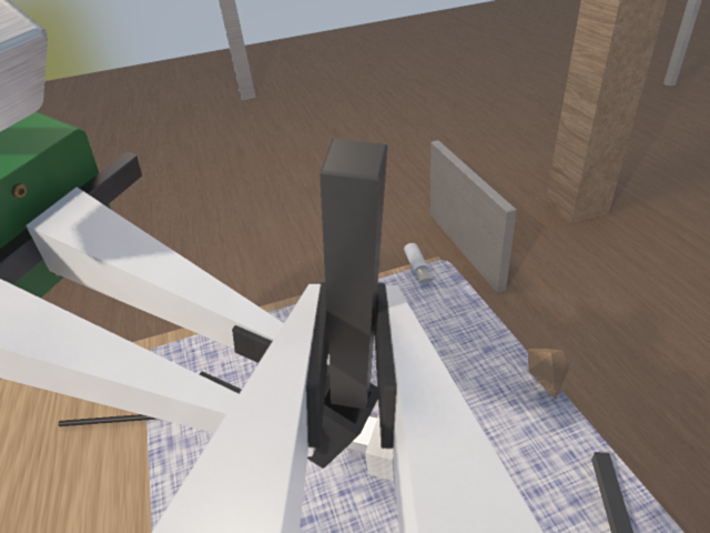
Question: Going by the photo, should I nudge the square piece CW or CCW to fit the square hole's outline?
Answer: Nudge it 16° CW.
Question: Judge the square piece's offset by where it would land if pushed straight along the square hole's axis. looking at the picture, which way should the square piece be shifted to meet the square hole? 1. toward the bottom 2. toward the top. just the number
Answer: 1
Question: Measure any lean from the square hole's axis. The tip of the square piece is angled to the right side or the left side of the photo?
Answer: It is angled to the right side.
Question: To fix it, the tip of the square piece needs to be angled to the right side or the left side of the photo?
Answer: It needs to be angled to the left side.
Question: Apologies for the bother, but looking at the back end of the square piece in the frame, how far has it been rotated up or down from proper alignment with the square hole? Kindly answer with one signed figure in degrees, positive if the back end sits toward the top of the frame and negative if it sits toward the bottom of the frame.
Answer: +6°
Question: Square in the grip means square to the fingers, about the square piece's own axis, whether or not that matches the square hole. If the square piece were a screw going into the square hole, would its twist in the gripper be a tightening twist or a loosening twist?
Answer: It would be a tightening twist of 9 degrees.
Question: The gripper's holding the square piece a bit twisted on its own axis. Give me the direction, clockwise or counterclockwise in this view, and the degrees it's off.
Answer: Clockwise, 9°
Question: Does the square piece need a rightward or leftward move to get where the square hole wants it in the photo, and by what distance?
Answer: Leftward, 0.7 mm
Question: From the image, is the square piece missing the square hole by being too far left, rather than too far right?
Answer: No
